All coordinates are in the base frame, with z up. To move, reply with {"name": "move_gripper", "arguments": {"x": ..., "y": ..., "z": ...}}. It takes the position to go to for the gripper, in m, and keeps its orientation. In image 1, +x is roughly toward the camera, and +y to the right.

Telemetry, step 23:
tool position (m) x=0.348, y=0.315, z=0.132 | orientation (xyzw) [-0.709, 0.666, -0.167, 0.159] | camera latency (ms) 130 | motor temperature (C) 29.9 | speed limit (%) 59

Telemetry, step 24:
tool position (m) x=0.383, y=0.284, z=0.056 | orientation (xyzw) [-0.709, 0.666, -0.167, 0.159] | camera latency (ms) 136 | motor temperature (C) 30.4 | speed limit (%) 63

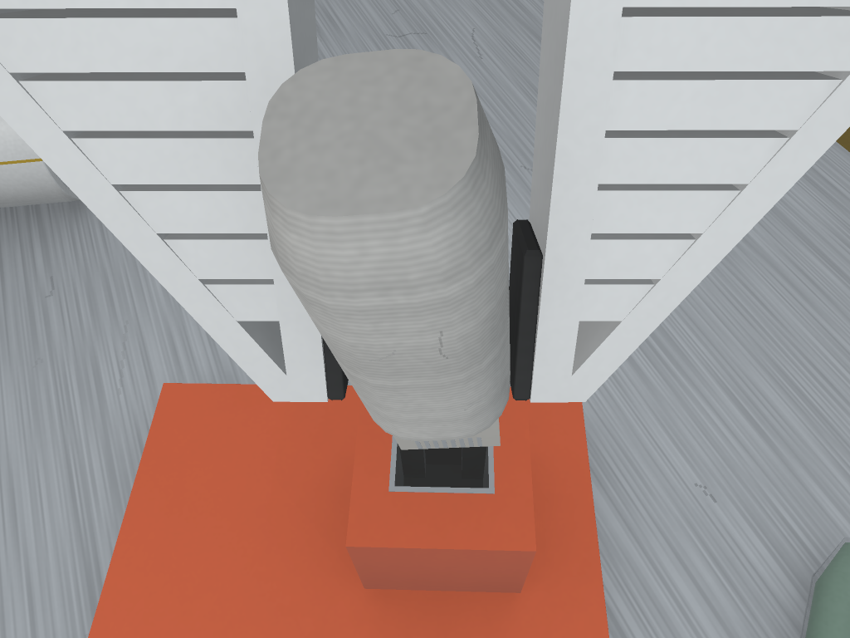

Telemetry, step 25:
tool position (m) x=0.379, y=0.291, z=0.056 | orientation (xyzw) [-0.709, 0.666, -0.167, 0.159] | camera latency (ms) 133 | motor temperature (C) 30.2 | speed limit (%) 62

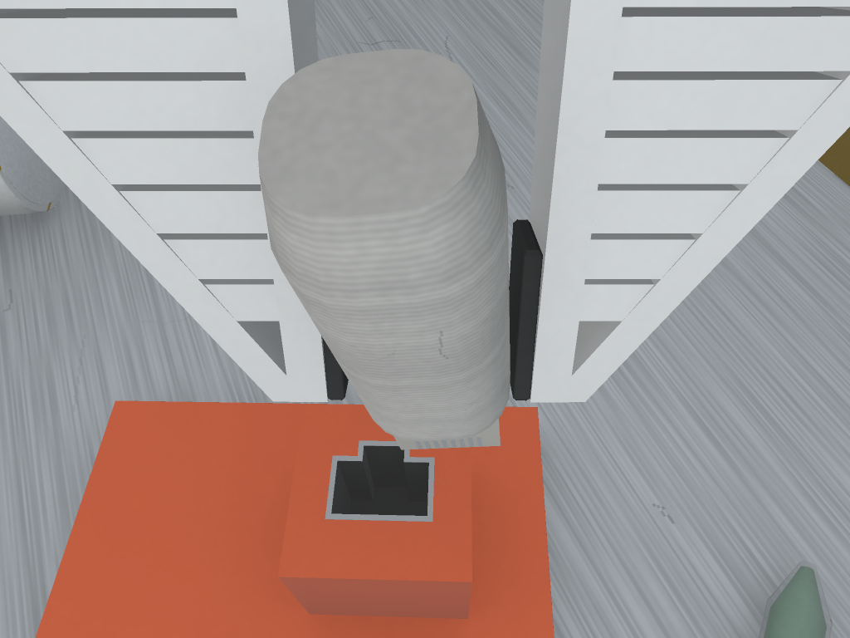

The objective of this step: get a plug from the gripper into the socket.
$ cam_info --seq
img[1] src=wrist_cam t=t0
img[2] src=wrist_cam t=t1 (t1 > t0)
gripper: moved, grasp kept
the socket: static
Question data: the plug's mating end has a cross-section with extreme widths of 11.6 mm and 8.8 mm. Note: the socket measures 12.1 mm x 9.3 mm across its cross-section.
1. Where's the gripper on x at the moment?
0.379
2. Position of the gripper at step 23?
x=0.348, y=0.315, z=0.132
